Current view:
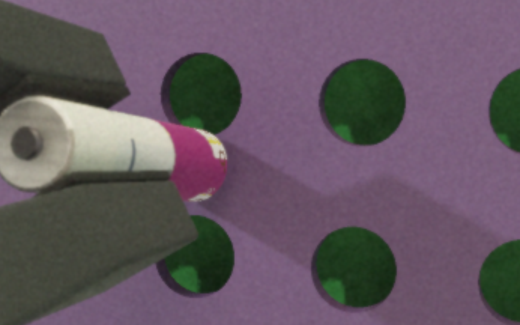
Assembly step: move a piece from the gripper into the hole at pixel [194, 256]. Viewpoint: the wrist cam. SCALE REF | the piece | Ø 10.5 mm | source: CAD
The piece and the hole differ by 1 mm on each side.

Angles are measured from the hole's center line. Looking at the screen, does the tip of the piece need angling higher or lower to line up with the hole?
Higher
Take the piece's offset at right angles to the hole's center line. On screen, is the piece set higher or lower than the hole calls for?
higher
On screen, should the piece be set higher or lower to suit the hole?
lower
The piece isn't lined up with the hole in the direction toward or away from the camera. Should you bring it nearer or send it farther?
Farther
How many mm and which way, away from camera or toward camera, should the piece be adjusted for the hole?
5.2 mm away from the camera.
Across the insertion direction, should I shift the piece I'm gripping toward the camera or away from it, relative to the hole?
I should shift it away from the camera.
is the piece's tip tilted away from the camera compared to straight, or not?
no
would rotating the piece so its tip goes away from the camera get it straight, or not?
yes
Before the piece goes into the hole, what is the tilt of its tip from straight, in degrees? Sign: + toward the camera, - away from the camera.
+4°
